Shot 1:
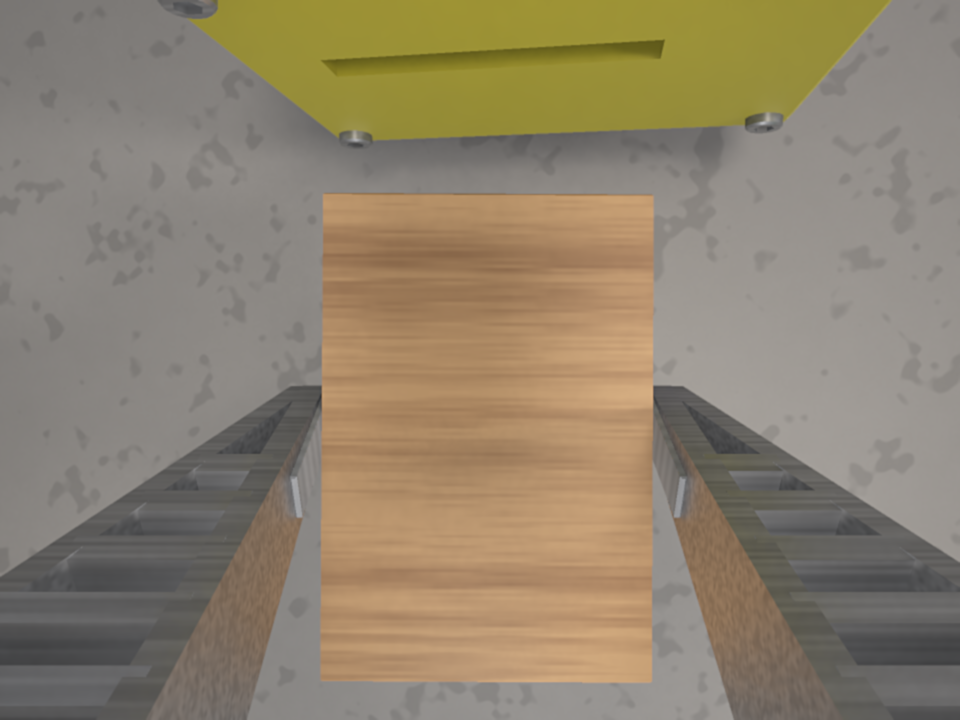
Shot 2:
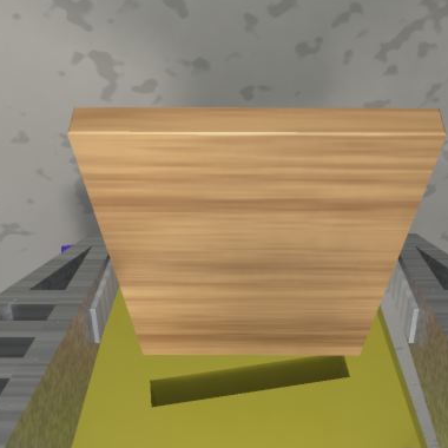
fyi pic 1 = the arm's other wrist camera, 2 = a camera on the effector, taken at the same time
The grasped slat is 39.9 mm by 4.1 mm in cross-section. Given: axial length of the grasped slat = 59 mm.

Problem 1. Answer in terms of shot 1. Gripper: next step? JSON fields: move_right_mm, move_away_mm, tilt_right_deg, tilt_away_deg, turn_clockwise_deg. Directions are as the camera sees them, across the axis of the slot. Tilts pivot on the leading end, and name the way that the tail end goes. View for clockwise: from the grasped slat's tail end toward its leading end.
{"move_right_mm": 0.1, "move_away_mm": 0.5, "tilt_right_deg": 0, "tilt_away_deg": 2, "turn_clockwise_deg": -9}
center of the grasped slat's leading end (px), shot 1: (488, 197)
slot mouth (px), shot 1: (489, 59)
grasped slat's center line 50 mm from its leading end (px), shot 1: (486, 602)
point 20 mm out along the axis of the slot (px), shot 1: (489, 222)
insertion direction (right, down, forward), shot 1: [0.00, -1.00, -0.03]
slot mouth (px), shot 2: (250, 378)
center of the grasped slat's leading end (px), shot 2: (251, 345)
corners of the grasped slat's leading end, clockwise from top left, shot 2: (145, 334), (357, 335), (359, 355), (143, 355)
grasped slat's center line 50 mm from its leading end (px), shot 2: (255, 173)
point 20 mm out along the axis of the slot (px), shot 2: (251, 335)
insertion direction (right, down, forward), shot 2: [0.00, 0.61, 0.79]
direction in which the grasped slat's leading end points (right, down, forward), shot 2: [0.00, 0.59, 0.81]
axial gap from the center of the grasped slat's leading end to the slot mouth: 17.0 mm
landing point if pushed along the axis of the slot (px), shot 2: (250, 380)
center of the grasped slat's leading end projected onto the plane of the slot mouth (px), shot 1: (488, 58)
